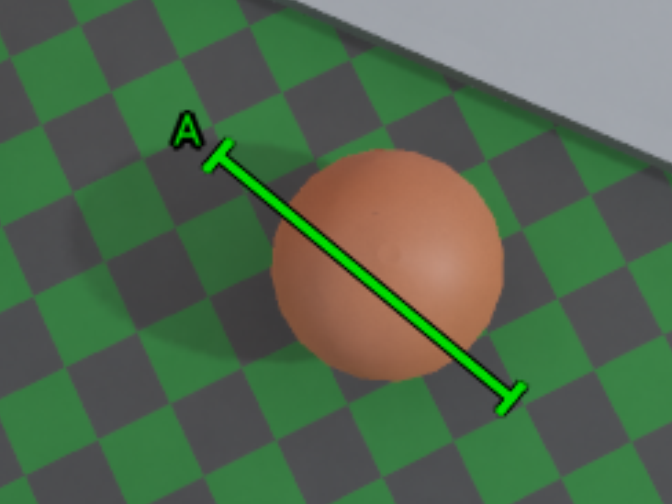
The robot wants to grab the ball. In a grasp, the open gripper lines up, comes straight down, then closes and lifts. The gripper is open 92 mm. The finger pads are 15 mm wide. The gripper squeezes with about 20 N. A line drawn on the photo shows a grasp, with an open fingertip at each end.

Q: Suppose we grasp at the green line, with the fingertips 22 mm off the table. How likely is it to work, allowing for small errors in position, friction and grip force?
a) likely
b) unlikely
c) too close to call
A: a
